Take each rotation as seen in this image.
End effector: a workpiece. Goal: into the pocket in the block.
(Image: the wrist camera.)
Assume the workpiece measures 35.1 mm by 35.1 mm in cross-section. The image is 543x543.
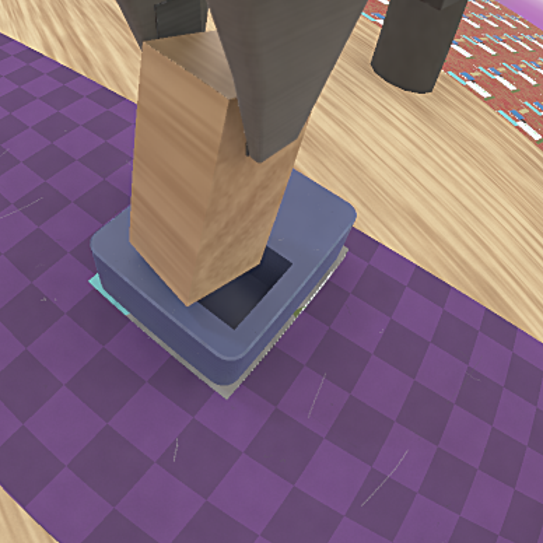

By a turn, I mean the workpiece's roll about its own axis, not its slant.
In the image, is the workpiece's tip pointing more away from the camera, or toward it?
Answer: away
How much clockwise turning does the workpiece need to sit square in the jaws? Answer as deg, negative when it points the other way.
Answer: 0
